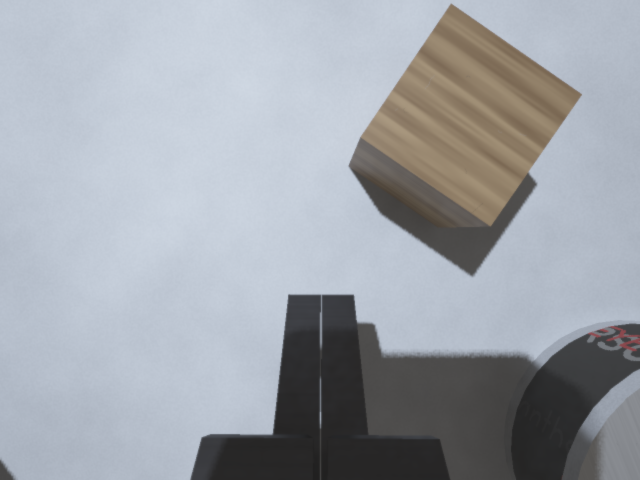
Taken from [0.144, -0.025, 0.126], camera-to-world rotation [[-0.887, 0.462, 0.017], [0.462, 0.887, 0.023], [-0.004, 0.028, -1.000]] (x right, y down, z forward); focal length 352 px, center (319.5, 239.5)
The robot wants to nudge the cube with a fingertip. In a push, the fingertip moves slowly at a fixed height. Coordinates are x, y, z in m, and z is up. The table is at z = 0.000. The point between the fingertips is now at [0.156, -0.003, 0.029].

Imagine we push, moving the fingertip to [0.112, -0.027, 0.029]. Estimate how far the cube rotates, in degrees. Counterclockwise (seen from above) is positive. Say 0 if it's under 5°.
0
